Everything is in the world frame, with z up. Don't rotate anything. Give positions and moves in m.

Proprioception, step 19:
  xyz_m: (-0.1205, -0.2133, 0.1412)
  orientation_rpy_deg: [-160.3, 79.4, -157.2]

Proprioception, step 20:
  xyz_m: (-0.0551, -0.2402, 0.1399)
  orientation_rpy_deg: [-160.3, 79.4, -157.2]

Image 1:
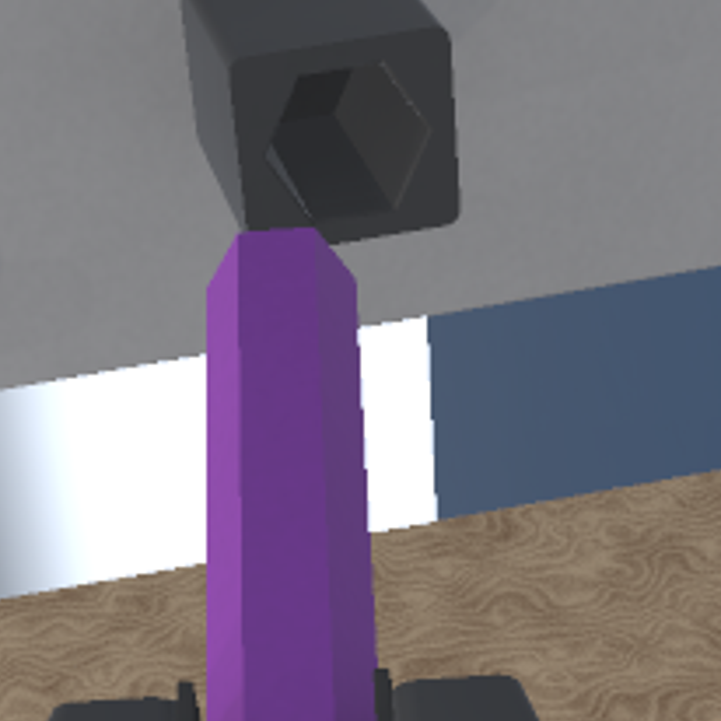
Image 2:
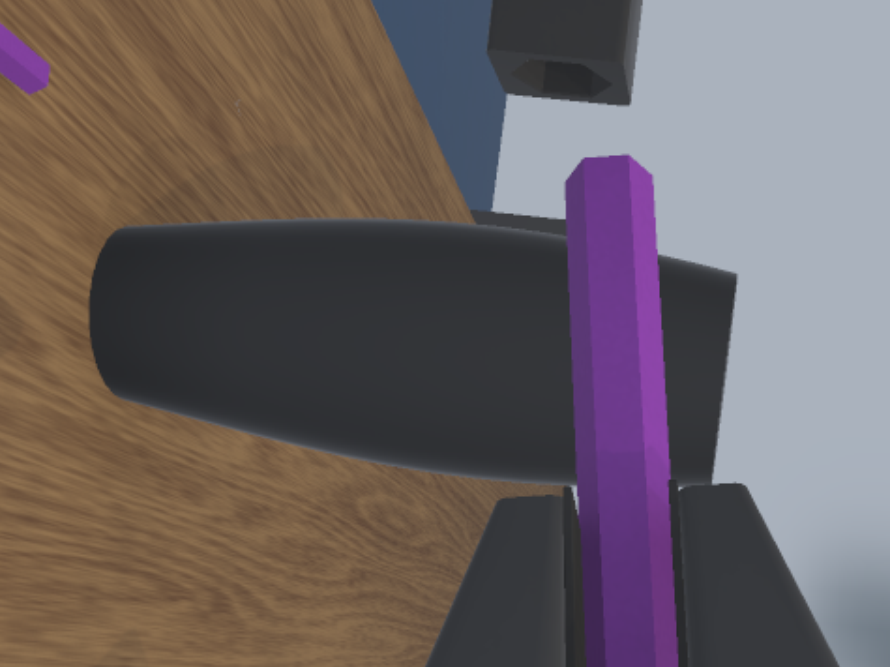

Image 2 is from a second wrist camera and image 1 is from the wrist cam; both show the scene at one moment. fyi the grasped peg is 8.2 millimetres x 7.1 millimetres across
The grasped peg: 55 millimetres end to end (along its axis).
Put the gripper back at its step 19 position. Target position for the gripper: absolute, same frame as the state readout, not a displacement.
(-0.1205, -0.2133, 0.1412)
